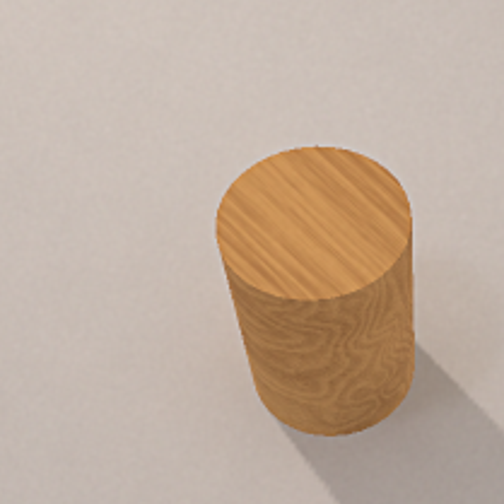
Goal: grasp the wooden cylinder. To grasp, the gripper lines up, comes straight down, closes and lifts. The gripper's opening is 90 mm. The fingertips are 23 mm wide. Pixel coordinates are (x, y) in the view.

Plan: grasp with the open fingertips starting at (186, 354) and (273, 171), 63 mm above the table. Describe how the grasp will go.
It slips out as the fingers close.
